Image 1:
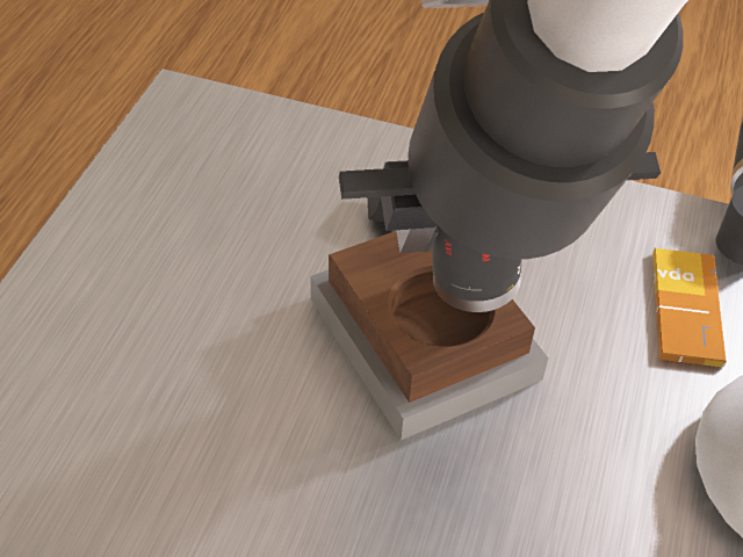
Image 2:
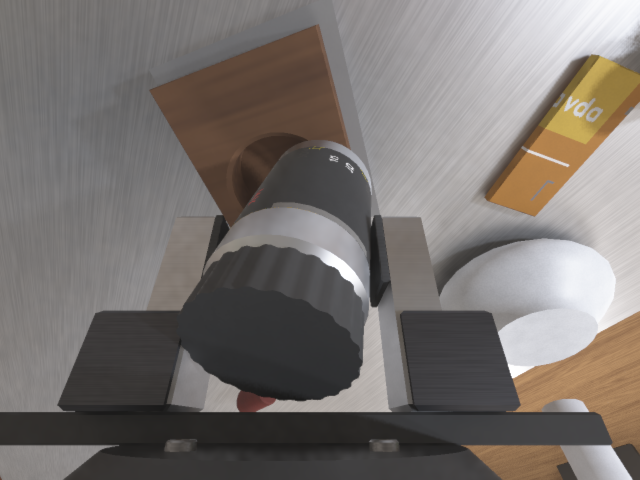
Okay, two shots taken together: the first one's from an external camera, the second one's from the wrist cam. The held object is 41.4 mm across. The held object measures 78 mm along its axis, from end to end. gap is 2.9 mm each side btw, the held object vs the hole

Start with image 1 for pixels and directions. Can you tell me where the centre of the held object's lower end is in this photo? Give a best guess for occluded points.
(476, 281)
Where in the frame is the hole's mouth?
(441, 305)
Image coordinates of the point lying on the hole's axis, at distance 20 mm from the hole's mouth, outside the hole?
(445, 276)
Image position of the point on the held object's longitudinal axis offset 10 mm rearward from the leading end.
(476, 267)
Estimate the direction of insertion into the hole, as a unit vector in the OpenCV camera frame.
[-0.04, 0.67, 0.74]
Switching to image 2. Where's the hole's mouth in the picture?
(283, 189)
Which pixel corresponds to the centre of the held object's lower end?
(321, 187)
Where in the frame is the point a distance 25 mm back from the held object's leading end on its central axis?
(311, 219)
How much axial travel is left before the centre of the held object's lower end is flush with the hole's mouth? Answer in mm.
8.1 mm
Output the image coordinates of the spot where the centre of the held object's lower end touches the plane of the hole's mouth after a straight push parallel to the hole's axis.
(322, 179)
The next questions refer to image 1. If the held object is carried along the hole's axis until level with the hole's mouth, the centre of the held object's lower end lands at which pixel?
(474, 292)
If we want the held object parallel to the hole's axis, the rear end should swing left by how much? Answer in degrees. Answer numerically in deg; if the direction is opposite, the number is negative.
-6
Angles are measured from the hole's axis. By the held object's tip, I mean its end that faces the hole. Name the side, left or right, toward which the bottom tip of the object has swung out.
right
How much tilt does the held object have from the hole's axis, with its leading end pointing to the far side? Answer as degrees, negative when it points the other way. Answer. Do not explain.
2
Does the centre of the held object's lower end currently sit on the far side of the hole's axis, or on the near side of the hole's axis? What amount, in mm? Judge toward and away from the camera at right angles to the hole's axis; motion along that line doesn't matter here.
11.1 mm to the far side
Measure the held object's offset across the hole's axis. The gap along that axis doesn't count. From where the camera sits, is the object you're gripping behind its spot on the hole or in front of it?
Behind
